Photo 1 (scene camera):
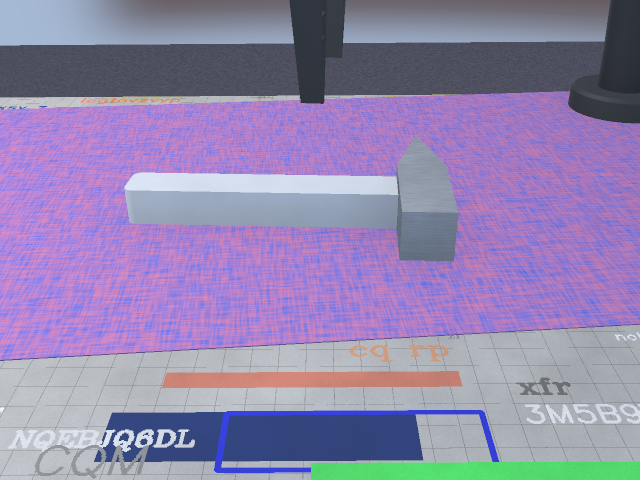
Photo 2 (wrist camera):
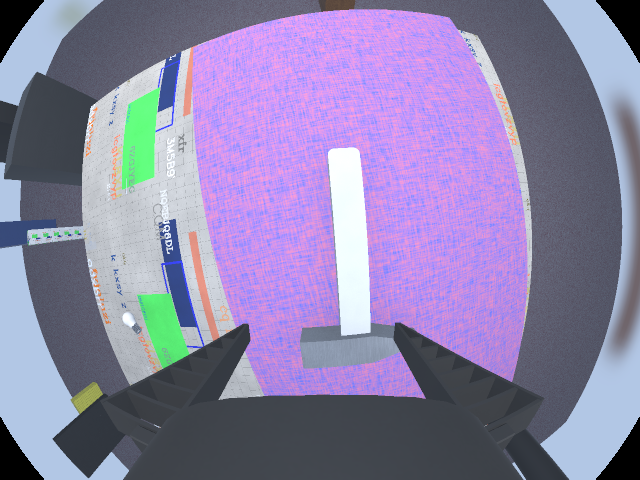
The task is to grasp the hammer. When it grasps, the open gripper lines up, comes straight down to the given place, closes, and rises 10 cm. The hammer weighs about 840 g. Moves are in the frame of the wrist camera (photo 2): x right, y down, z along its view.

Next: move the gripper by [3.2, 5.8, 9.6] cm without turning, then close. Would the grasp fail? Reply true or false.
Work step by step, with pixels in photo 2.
Open fingertips: [310, 347] and [390, 344]
Their height above the table: 1.1 cm
Way in: a finger hits the hammer at [306, 363].
Answer: true

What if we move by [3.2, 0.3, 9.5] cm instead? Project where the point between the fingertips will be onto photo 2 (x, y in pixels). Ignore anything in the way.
[353, 298]

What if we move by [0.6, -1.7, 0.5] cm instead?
[332, 305]

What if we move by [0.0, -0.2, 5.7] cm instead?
[321, 304]

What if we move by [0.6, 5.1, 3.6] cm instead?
[328, 373]
